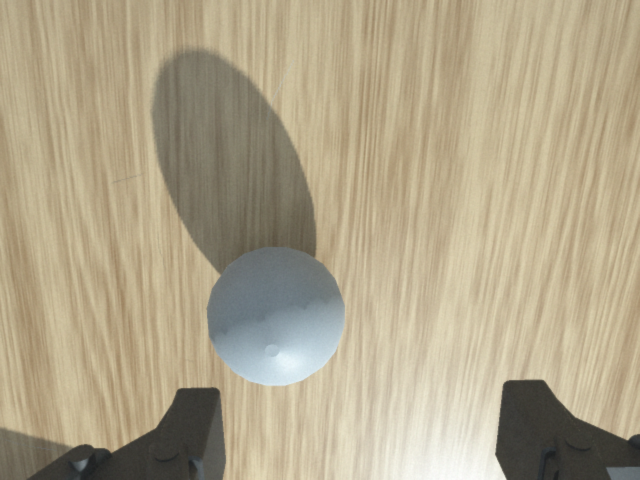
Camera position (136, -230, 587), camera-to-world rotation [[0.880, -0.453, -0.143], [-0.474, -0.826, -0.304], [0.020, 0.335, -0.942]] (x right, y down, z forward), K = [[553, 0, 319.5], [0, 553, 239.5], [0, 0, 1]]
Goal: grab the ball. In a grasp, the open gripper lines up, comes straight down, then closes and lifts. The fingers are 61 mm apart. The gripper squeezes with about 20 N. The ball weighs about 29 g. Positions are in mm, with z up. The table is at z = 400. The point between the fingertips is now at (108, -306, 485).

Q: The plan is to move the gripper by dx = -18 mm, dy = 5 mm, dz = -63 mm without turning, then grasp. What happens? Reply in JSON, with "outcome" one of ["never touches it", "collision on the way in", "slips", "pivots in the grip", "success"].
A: {"outcome": "success"}

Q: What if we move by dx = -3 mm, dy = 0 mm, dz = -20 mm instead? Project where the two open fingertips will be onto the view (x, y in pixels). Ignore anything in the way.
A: (225, 378) and (462, 372)

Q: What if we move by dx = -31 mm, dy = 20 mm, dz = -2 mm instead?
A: (58, 412) and (333, 405)

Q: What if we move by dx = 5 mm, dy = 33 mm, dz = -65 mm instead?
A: (211, 208) and (406, 204)

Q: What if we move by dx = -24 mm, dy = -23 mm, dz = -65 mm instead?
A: (226, 380) and (400, 376)

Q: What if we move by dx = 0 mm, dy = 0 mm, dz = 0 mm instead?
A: (224, 427) and (498, 420)

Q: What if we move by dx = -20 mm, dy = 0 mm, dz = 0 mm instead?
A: (147, 462) and (415, 455)

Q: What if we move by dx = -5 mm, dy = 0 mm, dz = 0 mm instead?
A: (204, 435) and (477, 428)
